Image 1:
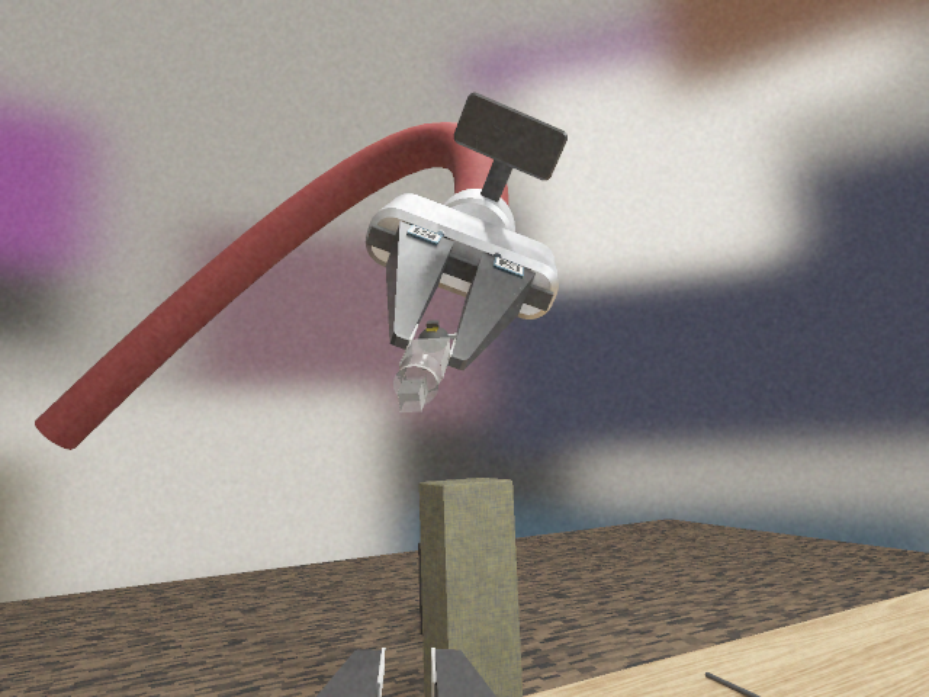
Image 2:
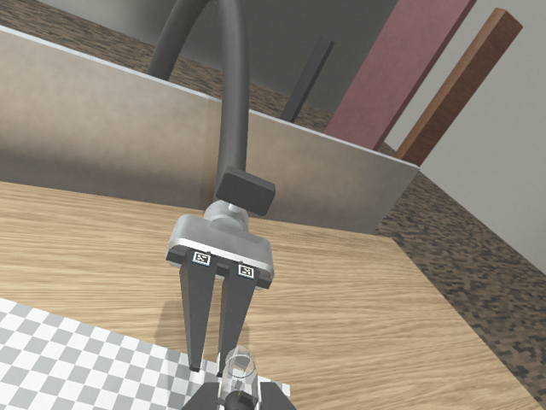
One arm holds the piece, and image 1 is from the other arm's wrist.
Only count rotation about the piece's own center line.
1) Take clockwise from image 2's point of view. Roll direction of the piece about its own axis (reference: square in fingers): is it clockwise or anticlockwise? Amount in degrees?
Clockwise, 25.4°

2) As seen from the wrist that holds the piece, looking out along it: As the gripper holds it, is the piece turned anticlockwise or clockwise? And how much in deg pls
Clockwise, 25.4°
